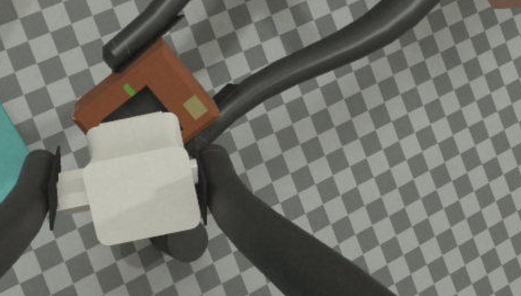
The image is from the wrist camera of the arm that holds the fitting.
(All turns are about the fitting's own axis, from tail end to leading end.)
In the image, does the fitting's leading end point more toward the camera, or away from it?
Away
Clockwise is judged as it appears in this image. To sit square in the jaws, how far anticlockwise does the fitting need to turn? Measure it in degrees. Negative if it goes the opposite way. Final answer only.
-10
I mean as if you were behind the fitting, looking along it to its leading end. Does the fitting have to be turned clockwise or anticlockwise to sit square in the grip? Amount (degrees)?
10° clockwise
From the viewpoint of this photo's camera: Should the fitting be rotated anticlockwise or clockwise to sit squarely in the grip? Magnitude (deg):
10° clockwise
